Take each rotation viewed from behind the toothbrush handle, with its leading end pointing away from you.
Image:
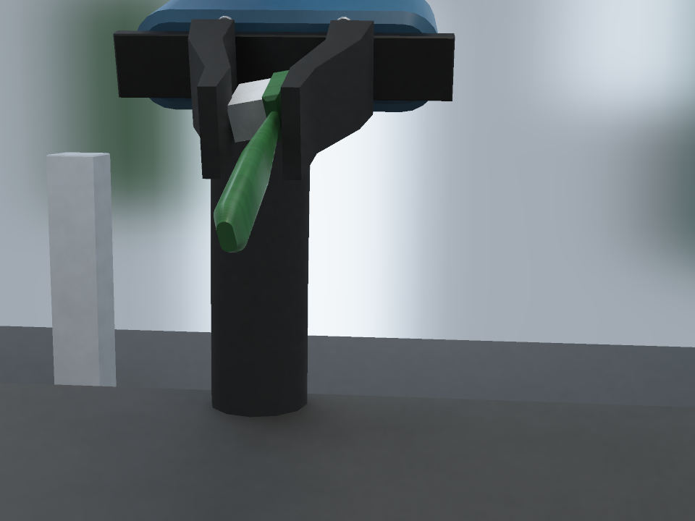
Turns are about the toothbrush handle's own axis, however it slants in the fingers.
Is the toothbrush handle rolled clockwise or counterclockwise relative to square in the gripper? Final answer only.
clockwise
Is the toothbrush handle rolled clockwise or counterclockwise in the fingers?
clockwise
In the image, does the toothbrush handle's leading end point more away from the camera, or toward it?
toward
